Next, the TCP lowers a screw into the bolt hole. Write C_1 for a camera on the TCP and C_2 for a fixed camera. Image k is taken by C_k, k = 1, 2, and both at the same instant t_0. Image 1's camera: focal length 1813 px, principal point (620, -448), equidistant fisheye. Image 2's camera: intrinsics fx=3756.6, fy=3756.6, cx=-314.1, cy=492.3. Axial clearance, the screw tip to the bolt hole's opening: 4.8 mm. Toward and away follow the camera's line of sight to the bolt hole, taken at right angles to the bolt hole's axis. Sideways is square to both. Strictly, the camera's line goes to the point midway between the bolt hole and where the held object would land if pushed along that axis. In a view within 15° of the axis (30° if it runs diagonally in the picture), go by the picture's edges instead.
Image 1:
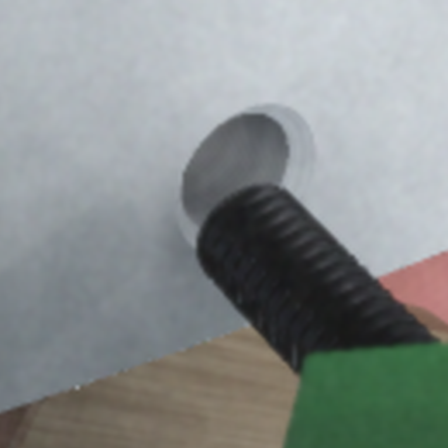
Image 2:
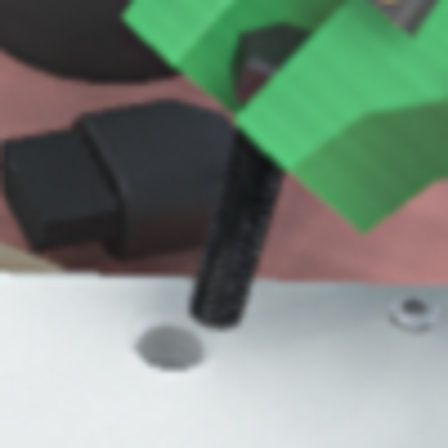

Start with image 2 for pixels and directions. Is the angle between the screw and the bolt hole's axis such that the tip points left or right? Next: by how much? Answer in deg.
Left, 5°

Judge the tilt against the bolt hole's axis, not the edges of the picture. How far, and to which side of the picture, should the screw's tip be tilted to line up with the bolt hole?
5° to the right

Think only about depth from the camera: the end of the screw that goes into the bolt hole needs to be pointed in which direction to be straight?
Away from the camera

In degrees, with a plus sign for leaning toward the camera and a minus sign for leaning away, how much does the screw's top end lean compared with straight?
-5°
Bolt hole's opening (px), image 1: (247, 181)
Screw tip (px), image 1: (244, 230)
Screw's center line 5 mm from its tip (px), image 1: (298, 287)
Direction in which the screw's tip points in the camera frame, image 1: [-0.65, -0.29, 0.71]
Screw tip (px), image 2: (214, 313)
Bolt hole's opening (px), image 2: (171, 341)
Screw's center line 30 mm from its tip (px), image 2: (283, 72)
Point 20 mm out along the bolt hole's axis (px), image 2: (194, 193)
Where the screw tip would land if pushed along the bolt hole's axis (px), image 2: (208, 348)
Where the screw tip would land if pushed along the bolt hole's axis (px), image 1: (189, 186)

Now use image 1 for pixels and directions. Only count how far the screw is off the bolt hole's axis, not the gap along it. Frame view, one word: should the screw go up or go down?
up

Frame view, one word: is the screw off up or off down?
down
